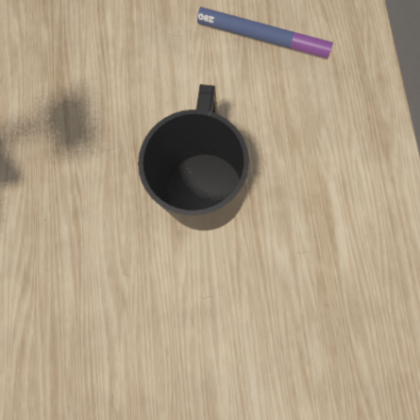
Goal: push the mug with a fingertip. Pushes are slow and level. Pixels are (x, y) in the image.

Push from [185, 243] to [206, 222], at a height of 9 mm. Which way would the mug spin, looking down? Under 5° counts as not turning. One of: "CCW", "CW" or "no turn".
CCW
